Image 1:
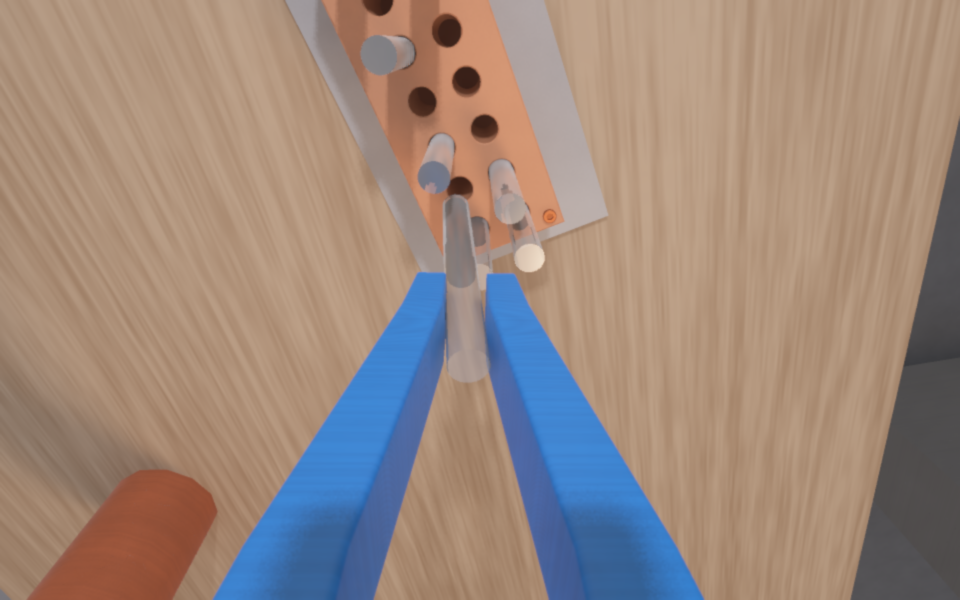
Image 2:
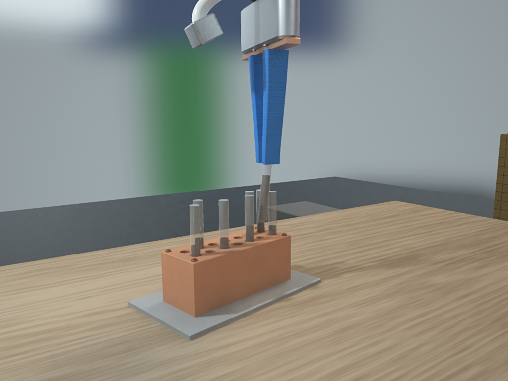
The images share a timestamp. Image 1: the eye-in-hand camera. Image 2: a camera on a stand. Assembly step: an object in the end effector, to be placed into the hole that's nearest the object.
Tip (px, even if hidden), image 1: (455, 206)
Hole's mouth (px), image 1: (460, 189)
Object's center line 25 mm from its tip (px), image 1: (457, 234)
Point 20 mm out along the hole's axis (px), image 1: (459, 203)
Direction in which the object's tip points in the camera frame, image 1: [-0.07, -0.56, 0.83]
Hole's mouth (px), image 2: (261, 237)
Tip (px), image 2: (262, 220)
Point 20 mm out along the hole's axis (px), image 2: (261, 220)
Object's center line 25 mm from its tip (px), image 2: (264, 199)
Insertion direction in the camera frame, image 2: [0.01, 0.99, 0.17]
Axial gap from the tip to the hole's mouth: 20.8 mm
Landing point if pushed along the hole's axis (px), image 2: (262, 237)
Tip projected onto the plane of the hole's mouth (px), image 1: (456, 192)
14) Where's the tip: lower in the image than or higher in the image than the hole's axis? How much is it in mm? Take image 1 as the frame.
1.1 mm lower
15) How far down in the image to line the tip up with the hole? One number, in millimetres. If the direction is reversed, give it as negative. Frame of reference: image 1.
-1.1
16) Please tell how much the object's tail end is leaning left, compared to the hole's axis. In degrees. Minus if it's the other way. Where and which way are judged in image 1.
-3
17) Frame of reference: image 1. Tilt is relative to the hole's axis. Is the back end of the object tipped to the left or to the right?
right
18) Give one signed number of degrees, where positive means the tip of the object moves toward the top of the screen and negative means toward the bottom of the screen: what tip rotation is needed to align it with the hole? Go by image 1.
-7
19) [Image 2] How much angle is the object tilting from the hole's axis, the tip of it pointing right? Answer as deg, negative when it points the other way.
-5
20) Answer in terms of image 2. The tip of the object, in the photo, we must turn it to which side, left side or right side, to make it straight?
right
